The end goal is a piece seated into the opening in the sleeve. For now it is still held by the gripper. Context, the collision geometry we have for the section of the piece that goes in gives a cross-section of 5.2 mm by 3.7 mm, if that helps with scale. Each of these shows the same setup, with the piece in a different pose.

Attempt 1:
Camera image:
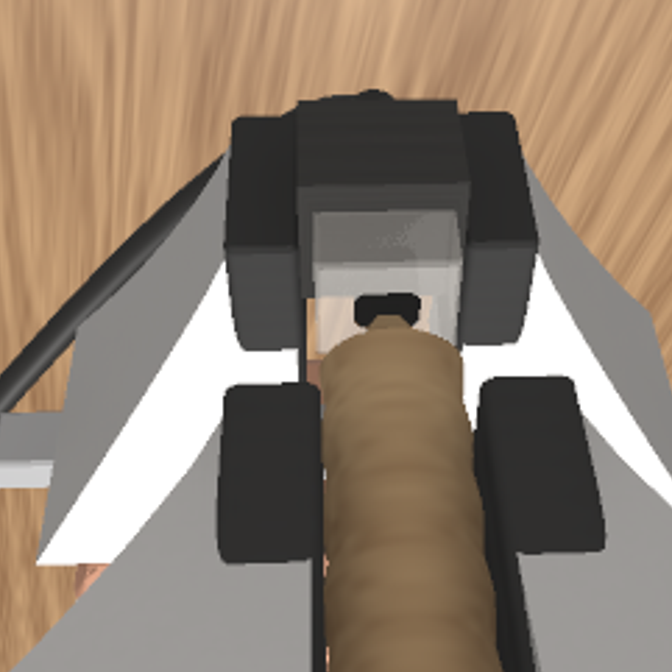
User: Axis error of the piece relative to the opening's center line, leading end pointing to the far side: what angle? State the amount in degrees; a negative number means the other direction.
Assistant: 0
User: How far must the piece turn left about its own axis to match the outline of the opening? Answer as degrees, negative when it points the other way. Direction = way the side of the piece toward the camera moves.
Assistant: 0
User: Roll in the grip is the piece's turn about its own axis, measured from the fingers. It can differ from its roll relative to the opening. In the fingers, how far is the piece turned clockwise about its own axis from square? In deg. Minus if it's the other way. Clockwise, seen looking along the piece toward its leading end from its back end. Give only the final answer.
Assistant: 0
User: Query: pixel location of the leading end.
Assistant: (388, 320)
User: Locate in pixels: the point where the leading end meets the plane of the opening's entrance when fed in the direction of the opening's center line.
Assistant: (387, 310)
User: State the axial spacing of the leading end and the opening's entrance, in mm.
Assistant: 1.2

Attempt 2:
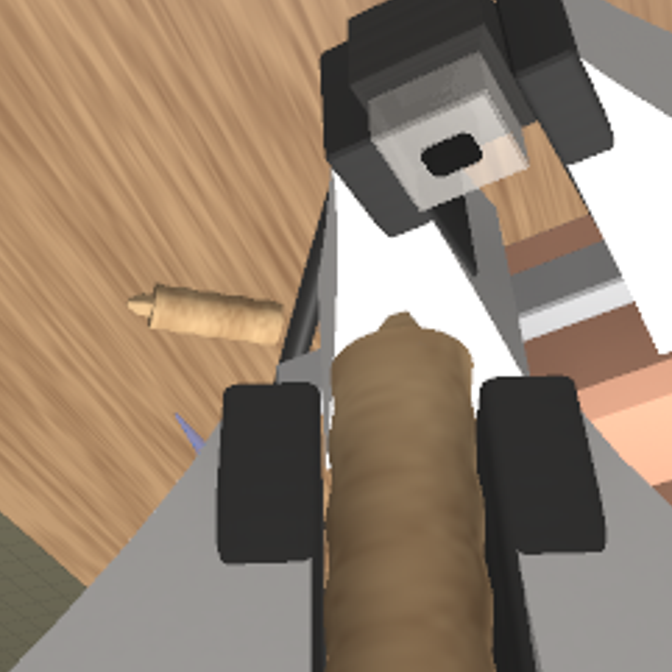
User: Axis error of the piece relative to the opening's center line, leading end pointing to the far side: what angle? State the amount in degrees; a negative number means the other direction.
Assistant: -1
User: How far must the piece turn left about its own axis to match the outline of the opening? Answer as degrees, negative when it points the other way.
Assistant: 2
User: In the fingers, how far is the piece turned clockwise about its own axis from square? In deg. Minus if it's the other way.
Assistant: -26
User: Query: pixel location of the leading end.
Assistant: (399, 318)
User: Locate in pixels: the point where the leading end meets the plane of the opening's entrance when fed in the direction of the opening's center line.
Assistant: (388, 159)
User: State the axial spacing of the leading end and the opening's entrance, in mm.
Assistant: 22.4

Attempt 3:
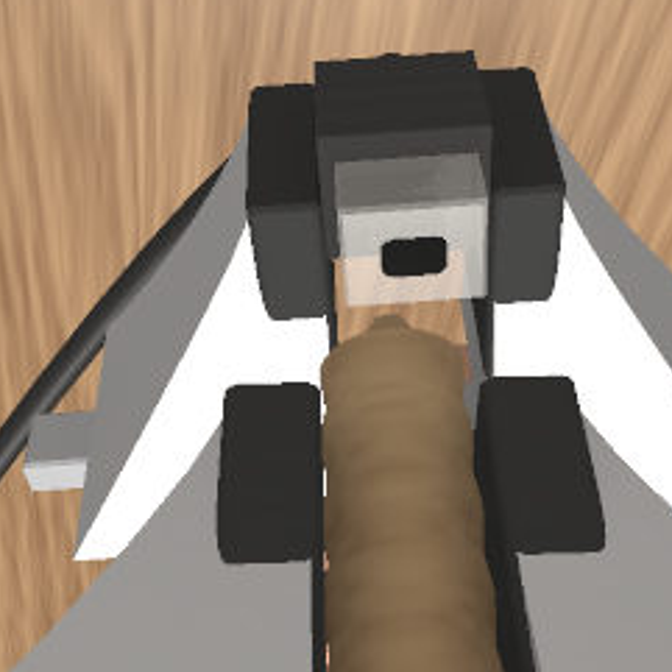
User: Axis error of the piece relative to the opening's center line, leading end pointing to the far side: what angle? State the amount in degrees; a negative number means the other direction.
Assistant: -3
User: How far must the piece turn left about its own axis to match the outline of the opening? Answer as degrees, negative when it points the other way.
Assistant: -6
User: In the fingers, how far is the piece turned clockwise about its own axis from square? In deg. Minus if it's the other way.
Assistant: -9
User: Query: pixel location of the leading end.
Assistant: (388, 320)
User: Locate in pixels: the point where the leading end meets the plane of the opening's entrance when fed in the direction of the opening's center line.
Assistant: (386, 300)
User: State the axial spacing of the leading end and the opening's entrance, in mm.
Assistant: 2.6
